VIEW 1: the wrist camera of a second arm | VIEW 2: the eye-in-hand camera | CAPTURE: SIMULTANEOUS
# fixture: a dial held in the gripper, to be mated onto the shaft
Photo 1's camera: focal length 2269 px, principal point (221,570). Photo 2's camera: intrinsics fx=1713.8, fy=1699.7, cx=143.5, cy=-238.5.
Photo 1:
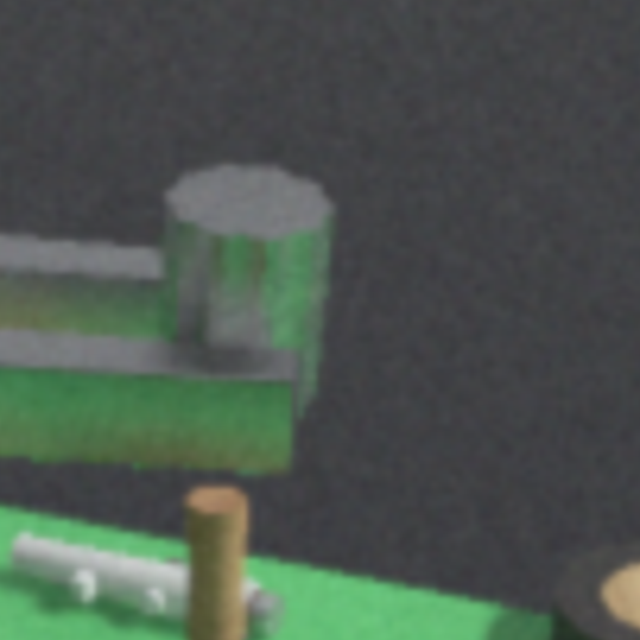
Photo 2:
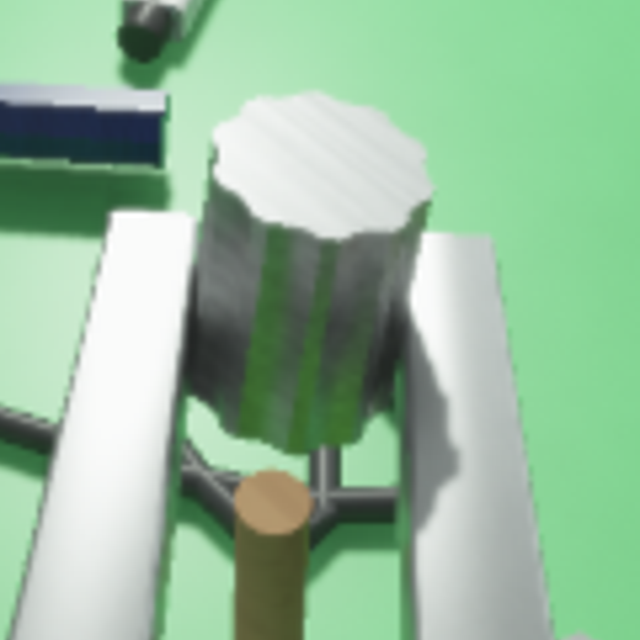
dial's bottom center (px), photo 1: (235,389)
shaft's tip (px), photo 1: (217,499)
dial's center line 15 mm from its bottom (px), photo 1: (245,254)
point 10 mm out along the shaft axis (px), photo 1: (219,411)
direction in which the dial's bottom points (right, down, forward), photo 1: [-0.06, 0.82, 0.57]
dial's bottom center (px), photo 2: (286,372)
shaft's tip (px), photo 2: (273,500)
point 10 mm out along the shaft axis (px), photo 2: (276,414)
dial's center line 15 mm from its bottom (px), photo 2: (311,221)
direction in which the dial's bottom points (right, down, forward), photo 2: [-0.09, 0.89, 0.44]
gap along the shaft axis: 12.8 mm
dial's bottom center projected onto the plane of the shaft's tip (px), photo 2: (281,484)
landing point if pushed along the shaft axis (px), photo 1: (232,504)
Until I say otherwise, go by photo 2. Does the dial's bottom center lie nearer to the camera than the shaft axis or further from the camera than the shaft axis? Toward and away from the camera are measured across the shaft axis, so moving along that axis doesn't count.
further
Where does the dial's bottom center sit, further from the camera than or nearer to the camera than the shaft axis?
further
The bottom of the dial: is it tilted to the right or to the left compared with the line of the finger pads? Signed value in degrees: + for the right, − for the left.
-5.4
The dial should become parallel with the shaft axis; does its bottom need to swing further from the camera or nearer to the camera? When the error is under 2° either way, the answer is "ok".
further
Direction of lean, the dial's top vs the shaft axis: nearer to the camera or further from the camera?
further
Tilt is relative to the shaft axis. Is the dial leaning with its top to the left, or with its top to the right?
Top to the right
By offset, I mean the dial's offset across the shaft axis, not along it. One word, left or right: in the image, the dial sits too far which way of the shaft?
right
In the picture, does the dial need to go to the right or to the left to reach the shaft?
It needs to go to the left.
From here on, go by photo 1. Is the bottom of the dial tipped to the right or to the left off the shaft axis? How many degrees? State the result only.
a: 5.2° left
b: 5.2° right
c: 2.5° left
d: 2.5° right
c
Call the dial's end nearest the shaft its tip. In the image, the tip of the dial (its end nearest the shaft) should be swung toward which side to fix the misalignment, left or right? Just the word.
right
